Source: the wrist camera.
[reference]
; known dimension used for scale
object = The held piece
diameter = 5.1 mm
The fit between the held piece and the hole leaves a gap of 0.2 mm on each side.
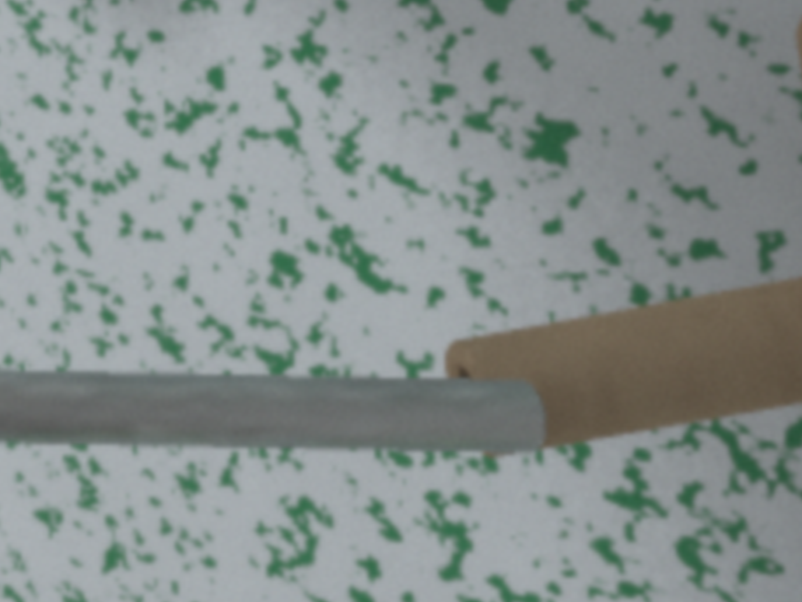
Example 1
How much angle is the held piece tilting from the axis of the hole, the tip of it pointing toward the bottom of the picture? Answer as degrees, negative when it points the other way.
10
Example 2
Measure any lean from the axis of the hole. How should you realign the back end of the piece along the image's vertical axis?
Tilt it down
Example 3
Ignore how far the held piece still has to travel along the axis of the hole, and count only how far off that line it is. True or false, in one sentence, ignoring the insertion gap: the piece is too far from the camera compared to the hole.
False, it is not too far from the camera.
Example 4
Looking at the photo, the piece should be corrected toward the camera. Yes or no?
No
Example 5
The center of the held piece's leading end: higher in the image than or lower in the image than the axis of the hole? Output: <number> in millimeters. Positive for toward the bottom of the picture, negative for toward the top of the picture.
2
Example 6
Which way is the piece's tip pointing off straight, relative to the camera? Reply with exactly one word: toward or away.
away
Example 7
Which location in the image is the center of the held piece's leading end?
(530, 416)
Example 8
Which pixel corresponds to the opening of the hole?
(467, 399)
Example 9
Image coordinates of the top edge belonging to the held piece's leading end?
(523, 380)
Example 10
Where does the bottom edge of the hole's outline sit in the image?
(478, 432)
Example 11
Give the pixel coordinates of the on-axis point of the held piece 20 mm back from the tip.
(253, 411)
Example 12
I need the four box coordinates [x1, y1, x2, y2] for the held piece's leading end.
[511, 380, 549, 453]
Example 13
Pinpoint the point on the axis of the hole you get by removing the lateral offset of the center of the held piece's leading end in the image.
(446, 403)
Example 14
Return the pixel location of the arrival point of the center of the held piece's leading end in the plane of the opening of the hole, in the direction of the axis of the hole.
(555, 411)
